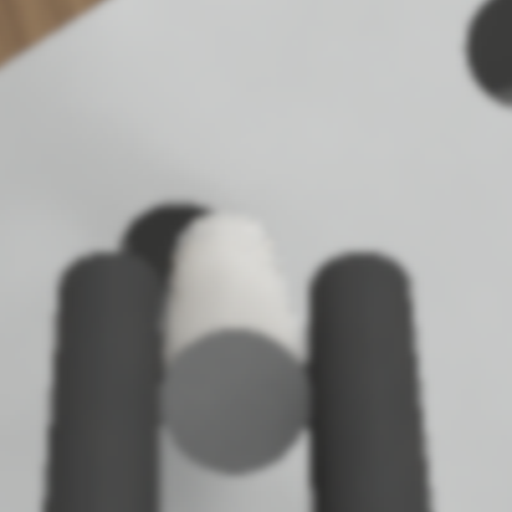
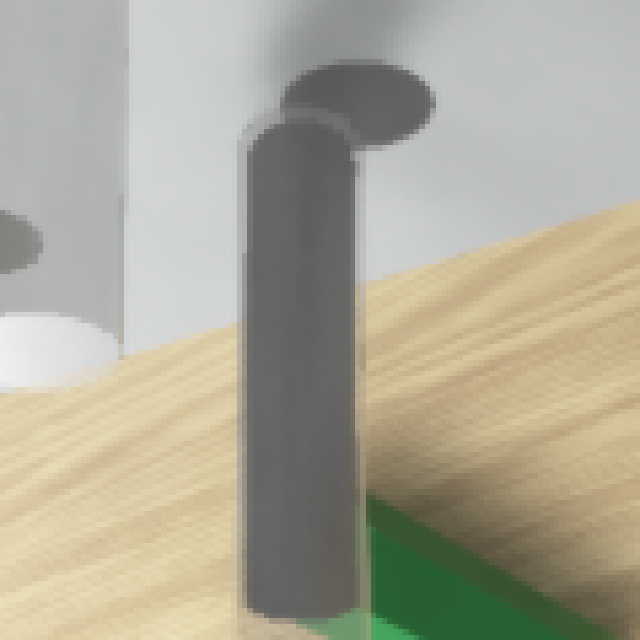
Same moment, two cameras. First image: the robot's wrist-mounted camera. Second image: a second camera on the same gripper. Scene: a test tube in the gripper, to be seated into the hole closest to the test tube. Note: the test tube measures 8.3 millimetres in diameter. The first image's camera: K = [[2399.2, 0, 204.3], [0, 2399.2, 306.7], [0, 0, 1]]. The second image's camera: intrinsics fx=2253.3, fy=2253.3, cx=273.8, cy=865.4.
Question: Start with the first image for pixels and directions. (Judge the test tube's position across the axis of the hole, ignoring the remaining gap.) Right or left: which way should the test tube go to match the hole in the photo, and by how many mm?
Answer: Left, 4 mm
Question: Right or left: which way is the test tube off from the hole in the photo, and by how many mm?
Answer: Right, 4 mm
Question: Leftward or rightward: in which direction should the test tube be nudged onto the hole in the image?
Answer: Leftward
